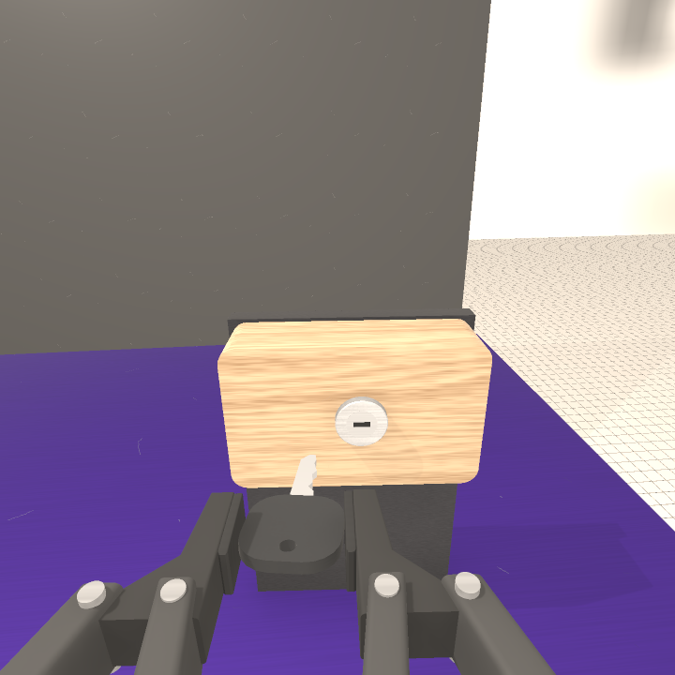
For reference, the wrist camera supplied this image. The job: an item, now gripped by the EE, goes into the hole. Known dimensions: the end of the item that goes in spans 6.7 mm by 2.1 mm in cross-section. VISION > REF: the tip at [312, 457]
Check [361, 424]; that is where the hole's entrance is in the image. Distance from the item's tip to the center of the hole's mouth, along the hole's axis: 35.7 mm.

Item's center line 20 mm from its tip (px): [303, 494]
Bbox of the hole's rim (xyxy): [353, 421, 370, 427]
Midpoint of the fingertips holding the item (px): [294, 510]
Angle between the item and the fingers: 10 degrees
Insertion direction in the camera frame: [-0.02, -0.37, 0.93]
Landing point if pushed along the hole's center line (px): [316, 400]
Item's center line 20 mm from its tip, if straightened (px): [310, 503]
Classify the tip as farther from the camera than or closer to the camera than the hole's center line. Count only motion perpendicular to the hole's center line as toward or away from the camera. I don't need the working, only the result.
Closer
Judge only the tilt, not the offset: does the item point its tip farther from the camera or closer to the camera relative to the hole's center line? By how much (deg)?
8 degrees farther
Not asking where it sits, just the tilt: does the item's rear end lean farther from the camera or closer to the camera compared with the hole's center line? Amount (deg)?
8 degrees closer
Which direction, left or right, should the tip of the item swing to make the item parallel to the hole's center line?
Left
